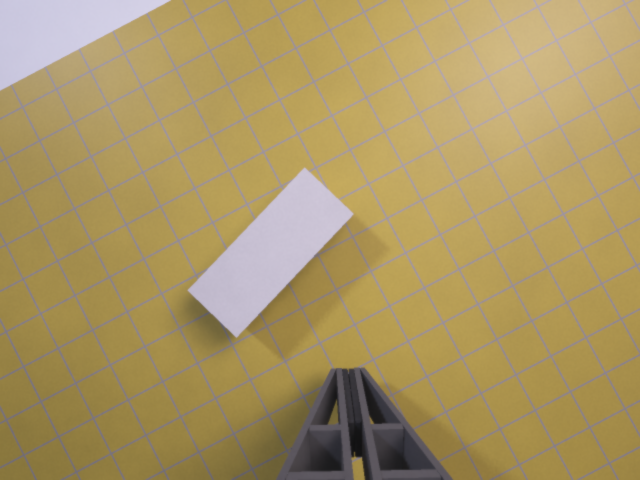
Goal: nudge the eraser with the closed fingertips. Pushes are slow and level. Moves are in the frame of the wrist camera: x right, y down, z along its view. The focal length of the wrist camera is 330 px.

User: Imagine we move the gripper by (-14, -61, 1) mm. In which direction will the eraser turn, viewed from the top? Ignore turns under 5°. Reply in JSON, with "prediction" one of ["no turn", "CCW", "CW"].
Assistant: {"prediction": "CCW"}
